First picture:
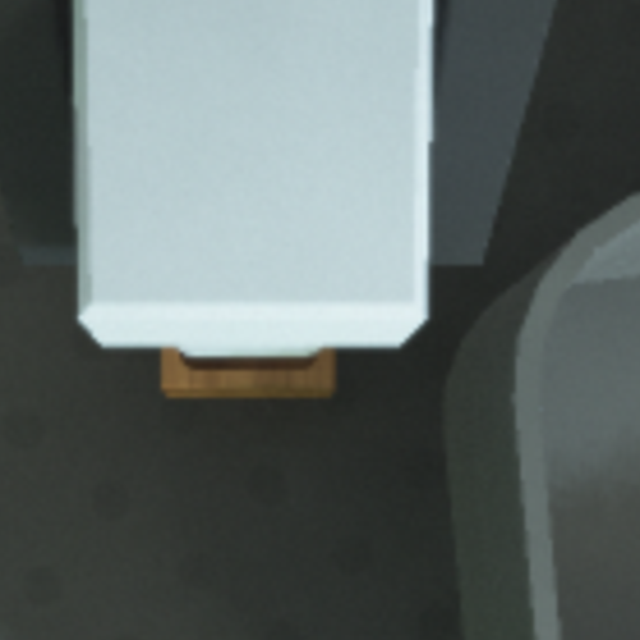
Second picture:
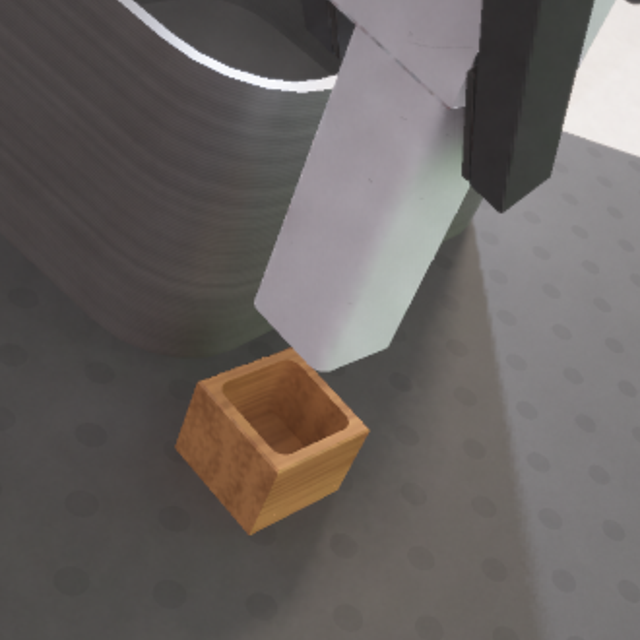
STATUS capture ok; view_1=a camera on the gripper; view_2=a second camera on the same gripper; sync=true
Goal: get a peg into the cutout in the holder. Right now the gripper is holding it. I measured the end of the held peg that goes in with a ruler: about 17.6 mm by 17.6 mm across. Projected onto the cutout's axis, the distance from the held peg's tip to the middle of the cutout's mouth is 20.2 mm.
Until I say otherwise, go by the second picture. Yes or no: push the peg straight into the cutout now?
Yes. It's lined up and straight, so slide it straight in.
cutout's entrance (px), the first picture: (248, 297)
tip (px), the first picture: (248, 276)
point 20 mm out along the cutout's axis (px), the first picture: (248, 276)
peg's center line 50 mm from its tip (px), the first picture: (251, 193)
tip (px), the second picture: (323, 322)
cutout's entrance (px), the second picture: (286, 405)
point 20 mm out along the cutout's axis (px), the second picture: (322, 324)
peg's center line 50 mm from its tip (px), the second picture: (445, 43)
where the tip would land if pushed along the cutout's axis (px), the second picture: (286, 405)
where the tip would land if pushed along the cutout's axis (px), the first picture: (249, 298)
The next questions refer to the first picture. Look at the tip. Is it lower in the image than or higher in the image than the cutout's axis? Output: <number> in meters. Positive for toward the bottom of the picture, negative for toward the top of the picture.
0.0000
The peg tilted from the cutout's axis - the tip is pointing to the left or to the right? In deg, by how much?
left, 0.3°
